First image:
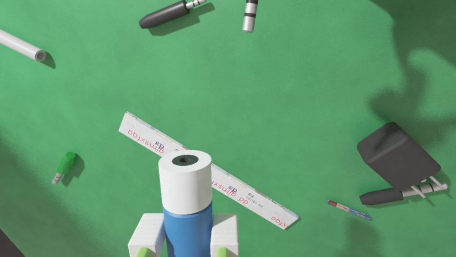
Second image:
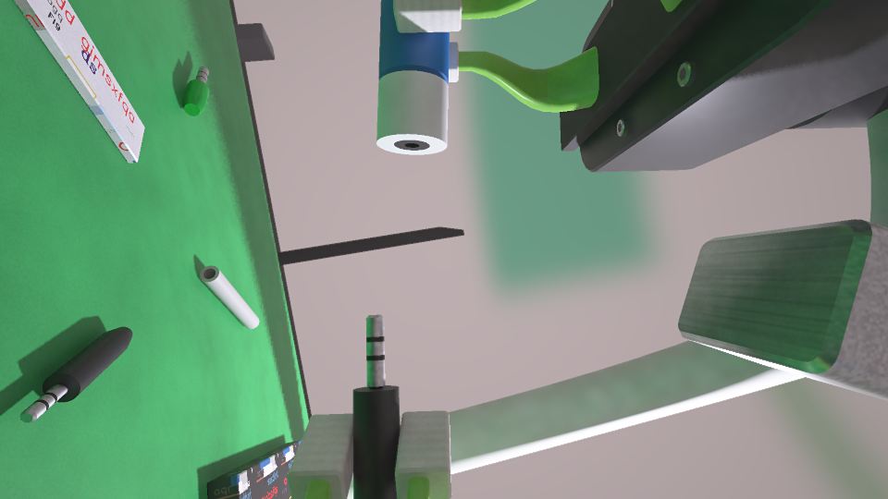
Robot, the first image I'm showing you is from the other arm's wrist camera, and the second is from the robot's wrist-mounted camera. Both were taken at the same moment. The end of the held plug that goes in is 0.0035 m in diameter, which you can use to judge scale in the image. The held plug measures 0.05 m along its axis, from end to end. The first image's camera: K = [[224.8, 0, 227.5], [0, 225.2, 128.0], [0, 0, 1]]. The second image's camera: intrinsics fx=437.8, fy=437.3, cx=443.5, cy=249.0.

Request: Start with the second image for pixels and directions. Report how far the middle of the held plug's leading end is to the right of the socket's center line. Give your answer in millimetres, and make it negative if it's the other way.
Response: -7
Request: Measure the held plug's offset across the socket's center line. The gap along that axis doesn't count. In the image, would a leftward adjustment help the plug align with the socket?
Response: No
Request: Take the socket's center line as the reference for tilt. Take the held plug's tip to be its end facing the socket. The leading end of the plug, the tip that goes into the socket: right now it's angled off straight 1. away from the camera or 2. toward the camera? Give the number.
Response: 1
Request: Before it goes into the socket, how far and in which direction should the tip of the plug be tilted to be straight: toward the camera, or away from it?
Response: 8° toward the camera
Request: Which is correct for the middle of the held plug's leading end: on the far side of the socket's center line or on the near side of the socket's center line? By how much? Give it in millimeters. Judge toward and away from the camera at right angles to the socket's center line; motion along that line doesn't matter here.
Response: near side, 20 mm
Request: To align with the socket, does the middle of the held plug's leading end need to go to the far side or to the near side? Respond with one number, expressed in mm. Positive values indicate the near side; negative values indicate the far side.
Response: -20
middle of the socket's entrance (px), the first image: x=185, y=160
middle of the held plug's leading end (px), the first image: x=247, y=32
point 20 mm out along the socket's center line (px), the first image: x=181, y=101
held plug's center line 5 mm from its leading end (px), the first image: x=250, y=14
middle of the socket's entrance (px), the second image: x=412, y=145
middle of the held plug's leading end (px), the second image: x=374, y=315
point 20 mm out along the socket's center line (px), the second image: x=409, y=224
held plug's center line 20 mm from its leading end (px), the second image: x=376, y=421
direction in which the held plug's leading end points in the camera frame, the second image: [-0.05, -0.98, 0.18]
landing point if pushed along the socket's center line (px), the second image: x=381, y=115
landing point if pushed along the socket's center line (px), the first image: x=244, y=154
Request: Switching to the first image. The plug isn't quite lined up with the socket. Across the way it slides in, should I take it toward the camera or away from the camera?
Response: toward
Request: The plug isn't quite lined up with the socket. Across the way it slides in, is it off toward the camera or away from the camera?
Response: away
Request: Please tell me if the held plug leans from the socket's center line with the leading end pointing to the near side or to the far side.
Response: far side
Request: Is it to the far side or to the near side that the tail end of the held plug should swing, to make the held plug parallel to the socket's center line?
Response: far side
